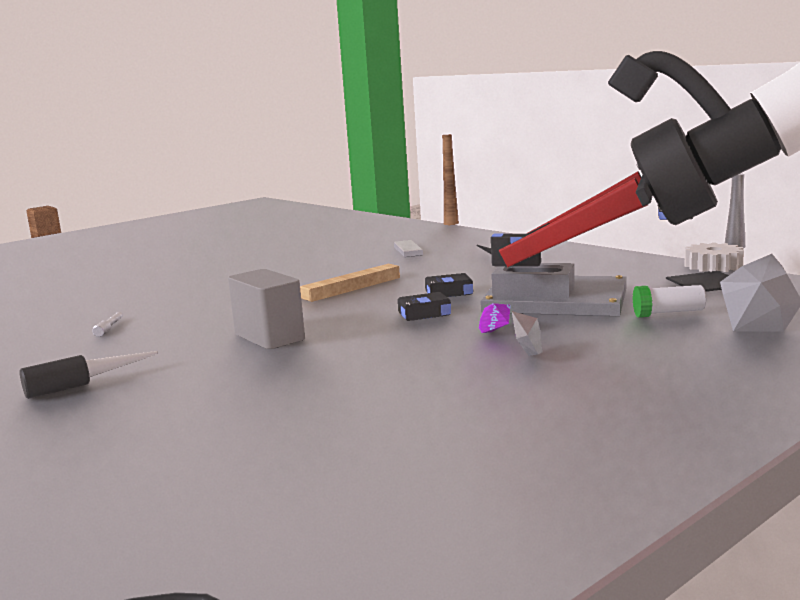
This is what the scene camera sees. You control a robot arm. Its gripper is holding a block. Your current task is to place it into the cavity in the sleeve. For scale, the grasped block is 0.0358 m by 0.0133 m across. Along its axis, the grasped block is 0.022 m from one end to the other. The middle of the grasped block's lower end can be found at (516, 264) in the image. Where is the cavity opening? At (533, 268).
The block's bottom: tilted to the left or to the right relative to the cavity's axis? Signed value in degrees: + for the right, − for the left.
1

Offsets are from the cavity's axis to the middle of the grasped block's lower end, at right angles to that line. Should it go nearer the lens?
No

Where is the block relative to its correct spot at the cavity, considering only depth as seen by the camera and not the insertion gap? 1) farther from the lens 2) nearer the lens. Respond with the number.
2

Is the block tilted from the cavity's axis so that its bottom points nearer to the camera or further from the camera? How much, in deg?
further, 3°
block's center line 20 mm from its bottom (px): (515, 238)
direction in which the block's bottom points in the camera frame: [0.08, 0.95, 0.31]
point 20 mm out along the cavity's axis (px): (532, 242)
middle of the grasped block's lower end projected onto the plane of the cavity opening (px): (516, 273)
